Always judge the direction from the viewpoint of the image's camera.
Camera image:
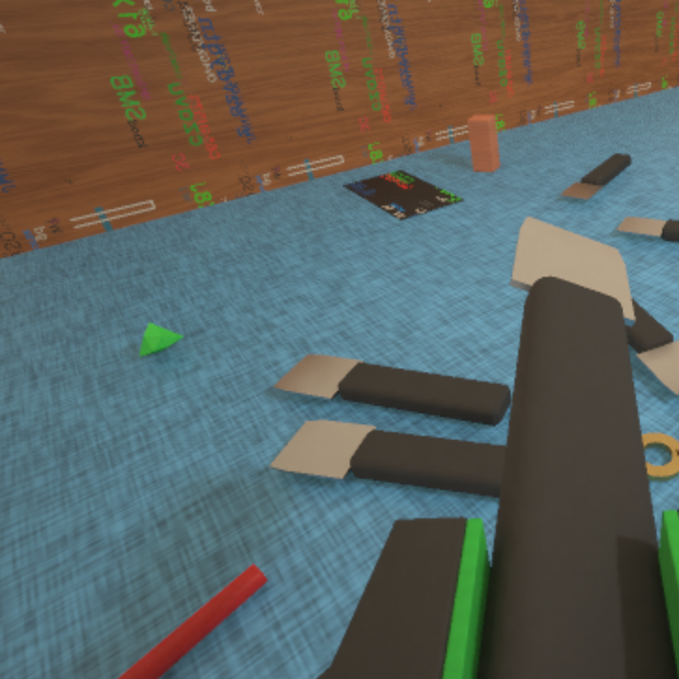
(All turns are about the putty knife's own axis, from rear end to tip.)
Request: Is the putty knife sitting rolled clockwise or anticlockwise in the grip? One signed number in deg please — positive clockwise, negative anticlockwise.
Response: +24

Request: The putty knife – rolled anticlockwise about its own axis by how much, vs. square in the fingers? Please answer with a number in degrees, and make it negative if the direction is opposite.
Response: -24
